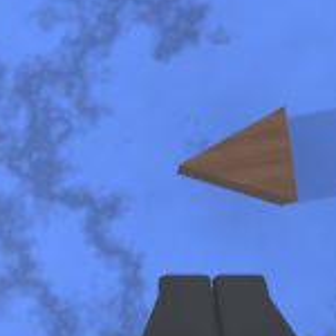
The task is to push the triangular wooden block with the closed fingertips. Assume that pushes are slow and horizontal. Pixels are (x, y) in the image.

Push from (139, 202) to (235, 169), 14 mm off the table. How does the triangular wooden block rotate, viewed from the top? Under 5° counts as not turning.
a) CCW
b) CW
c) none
b
